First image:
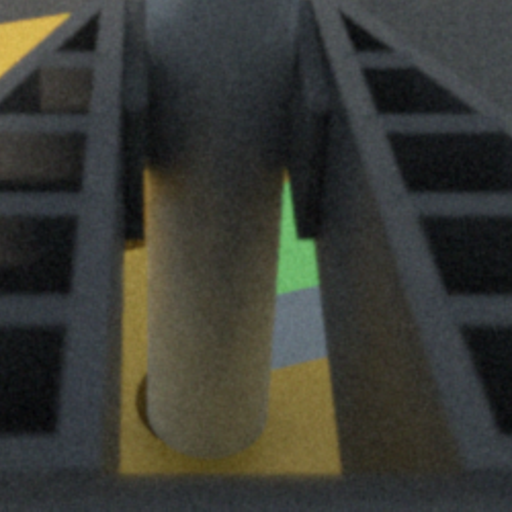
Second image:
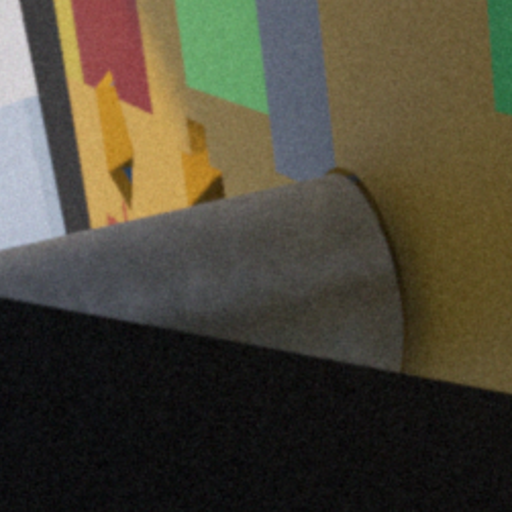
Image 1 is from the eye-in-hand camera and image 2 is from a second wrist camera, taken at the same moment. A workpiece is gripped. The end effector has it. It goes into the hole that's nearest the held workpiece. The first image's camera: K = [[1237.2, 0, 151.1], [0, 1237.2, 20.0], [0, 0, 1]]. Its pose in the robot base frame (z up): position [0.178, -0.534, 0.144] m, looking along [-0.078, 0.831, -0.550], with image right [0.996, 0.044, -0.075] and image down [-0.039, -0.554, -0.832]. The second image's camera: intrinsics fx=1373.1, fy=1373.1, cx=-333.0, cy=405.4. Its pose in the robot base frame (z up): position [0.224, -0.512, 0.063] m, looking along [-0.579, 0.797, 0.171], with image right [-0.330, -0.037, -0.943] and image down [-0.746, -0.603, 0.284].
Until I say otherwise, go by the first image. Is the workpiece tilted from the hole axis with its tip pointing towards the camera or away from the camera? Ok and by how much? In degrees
0 degrees
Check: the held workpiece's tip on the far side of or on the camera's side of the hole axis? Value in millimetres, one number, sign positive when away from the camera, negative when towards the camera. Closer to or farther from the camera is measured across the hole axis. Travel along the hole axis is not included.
-2.0
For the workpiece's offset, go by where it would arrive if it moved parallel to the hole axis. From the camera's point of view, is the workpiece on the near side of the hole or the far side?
The near side.
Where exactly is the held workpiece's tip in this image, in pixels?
[207, 408]
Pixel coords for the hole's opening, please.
[196, 399]
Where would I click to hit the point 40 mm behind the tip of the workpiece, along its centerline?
[218, 99]
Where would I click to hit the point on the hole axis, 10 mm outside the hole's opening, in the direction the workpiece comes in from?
[198, 333]
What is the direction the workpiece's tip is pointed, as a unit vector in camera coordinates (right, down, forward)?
[0.00, 0.85, 0.53]
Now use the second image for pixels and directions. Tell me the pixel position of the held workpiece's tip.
[353, 285]
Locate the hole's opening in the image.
[357, 279]
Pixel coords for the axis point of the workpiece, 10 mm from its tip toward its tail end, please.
[170, 325]
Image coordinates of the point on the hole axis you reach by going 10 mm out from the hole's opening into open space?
[179, 318]
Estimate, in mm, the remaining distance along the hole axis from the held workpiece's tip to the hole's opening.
1.0 mm
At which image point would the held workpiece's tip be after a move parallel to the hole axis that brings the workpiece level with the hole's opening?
[373, 281]
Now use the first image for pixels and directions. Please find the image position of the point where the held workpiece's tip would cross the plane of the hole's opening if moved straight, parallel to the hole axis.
[207, 415]
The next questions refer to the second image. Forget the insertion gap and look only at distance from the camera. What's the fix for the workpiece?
Move it away from the camera.
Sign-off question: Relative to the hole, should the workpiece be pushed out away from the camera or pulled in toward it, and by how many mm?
Out away from the camera, 2.4 mm
